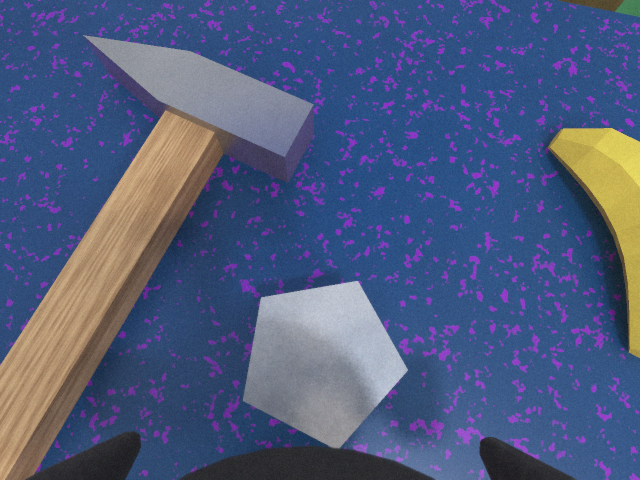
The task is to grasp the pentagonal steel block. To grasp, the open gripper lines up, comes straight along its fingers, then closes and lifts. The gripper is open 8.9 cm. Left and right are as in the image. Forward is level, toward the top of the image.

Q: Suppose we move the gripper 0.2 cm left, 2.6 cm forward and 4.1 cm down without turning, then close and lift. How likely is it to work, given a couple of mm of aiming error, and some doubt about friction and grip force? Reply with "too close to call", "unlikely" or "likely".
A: too close to call

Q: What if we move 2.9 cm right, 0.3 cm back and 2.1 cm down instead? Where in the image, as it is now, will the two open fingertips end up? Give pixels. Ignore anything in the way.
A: (260, 443) and (551, 447)

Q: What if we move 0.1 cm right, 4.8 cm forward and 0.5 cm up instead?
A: (155, 258) and (473, 265)

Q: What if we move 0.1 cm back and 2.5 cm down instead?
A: (167, 435) and (453, 439)

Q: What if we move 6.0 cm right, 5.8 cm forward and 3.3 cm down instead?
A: (353, 258) and (596, 263)

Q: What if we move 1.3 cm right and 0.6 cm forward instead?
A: (192, 415) and (525, 421)

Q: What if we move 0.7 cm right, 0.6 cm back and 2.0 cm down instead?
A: (186, 453) and (483, 458)

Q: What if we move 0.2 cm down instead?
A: (143, 440) and (476, 446)

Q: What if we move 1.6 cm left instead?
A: (79, 441) and (419, 447)
